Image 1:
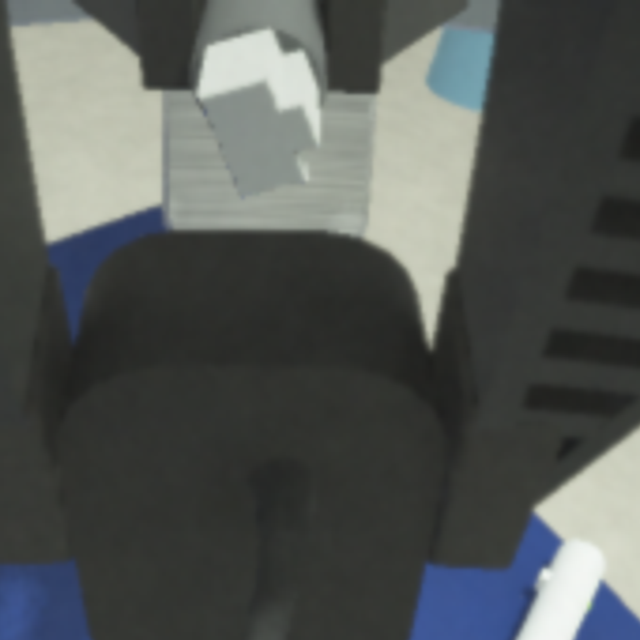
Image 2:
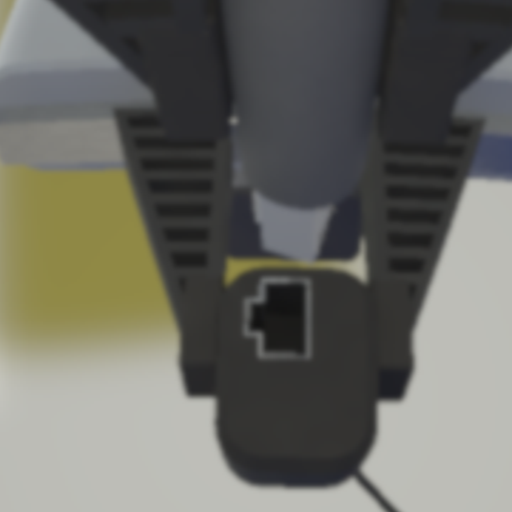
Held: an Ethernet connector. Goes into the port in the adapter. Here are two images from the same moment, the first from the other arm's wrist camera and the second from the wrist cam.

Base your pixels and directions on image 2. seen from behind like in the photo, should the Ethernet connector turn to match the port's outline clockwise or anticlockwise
anticlockwise
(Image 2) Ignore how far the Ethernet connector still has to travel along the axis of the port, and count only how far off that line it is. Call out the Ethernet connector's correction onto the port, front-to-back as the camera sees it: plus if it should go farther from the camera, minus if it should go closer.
-4.9 mm
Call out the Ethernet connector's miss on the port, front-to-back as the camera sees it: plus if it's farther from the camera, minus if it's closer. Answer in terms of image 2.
+4.9 mm
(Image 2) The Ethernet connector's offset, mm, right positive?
1.8 mm
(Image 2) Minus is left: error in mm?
1.8 mm
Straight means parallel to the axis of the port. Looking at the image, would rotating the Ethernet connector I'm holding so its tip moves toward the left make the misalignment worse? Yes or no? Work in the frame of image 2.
No
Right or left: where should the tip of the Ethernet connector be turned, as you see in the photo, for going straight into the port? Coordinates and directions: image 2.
left
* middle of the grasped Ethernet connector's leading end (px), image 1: (254, 139)
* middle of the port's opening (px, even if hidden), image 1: (279, 320)
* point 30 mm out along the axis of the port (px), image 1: (274, 158)
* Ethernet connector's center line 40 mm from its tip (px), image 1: (263, 14)
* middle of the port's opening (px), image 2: (285, 317)
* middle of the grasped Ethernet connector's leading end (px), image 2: (303, 218)
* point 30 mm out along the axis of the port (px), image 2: (288, 231)
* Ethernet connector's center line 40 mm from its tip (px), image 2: (305, 6)
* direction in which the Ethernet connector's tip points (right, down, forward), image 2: [0.02, 0.25, 0.97]
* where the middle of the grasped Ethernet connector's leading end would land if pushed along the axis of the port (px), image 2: (298, 289)
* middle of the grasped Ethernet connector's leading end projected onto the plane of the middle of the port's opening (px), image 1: (254, 268)
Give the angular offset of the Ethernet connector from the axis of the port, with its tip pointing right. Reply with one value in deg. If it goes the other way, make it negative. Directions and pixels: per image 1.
-2
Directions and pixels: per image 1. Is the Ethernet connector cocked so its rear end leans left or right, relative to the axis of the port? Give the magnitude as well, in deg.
right, 2 degrees
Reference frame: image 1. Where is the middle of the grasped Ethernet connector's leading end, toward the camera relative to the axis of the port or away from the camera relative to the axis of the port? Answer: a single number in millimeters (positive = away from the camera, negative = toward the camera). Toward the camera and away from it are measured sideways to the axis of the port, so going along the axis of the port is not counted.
-4.9
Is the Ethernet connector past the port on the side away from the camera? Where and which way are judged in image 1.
No
